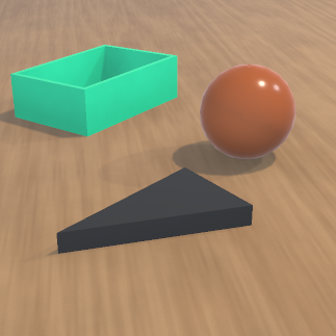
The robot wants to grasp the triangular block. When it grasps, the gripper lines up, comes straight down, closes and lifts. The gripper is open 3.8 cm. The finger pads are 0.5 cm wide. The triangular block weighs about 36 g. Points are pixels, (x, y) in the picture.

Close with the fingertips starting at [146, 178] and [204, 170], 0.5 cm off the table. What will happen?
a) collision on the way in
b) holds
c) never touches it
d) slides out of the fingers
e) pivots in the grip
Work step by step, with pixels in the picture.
Way in: clear.
Between the pads: nothing. They close 0.5 cm to the side of it.
Answer: c
